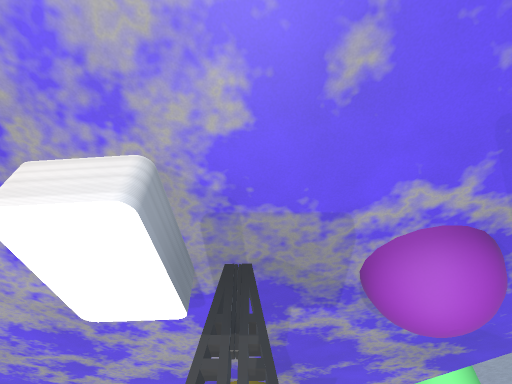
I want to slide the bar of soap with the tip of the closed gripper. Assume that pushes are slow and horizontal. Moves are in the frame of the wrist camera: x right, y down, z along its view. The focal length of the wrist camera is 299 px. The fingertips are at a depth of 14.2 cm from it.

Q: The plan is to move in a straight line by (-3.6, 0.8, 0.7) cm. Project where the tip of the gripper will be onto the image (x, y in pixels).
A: (167, 281)

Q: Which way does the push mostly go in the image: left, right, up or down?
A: left

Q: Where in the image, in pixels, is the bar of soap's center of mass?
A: (113, 251)

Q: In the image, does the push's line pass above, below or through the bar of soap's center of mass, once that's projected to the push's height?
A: Below it

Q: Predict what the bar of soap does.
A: It slides, and turns clockwise by about 20° (seen from above).
